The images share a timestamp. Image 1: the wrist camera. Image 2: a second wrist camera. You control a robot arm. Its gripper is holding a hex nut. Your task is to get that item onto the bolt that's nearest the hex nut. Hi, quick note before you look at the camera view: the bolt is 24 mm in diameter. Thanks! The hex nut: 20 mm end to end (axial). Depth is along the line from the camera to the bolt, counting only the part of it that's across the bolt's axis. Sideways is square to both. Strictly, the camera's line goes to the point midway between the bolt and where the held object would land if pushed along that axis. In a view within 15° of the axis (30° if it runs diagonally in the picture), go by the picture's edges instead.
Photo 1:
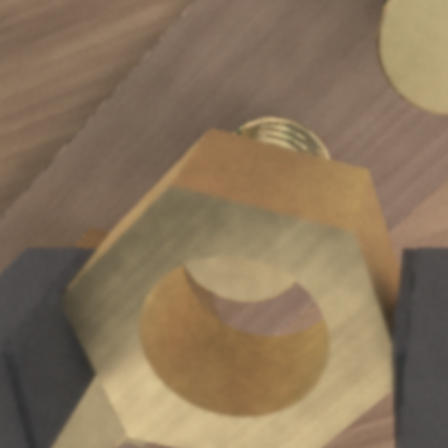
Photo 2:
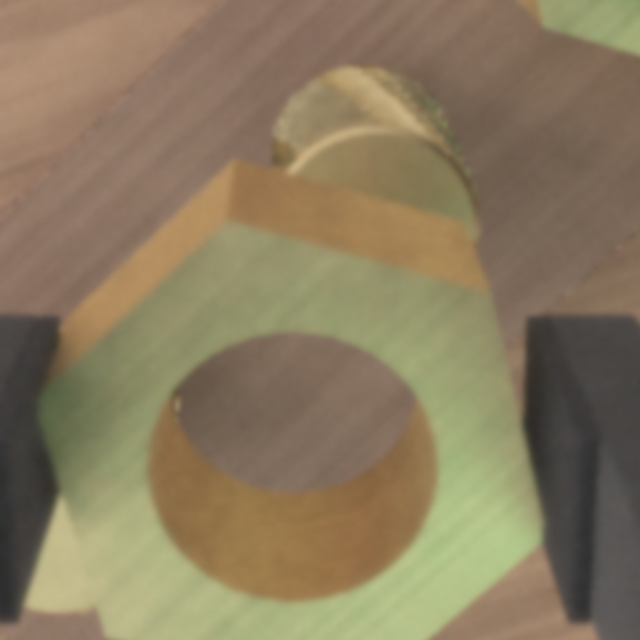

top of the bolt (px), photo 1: (241, 246)
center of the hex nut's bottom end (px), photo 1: (264, 266)
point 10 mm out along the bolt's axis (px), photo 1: (228, 274)
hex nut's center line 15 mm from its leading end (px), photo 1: (243, 318)
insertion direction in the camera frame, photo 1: [0.00, -0.44, 0.90]
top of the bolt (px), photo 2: (375, 230)
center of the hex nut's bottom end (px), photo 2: (293, 376)
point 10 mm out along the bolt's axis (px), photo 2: (380, 258)
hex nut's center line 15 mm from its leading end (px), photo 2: (293, 442)
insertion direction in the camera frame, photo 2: [0.00, -0.23, 0.97]
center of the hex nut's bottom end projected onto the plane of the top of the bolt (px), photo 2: (293, 299)
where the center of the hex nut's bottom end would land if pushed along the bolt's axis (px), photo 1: (289, 205)

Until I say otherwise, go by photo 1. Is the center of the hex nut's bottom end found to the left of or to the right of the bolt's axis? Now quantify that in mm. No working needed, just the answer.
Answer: 4.6 mm right

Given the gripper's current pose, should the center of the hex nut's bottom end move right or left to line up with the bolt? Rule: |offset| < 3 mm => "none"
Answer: left

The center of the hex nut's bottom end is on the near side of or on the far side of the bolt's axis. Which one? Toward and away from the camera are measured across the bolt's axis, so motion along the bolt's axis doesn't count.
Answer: near side

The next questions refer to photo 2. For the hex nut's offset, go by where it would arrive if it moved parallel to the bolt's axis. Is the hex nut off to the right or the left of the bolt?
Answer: It's off to the left.

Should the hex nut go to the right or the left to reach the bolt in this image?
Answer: The right
